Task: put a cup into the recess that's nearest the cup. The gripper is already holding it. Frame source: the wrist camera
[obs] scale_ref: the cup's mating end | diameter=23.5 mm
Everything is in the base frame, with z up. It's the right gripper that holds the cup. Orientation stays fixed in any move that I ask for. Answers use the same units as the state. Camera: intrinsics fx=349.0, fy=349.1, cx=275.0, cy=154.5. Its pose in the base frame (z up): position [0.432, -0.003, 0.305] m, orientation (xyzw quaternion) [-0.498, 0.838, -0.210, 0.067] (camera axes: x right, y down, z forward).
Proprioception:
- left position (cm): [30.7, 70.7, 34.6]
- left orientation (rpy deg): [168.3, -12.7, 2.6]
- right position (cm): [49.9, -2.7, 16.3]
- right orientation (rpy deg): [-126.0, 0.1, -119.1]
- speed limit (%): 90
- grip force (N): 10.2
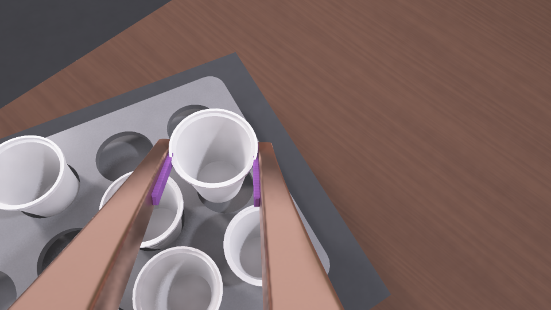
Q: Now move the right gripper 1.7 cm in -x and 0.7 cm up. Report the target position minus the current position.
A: [-1.7, 0.0, 0.7]

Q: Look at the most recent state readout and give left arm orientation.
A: [168.3, -12.7, 2.6]

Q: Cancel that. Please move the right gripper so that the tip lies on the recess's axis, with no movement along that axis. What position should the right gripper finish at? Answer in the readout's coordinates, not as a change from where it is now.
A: [49.9, -3.0, 16.3]
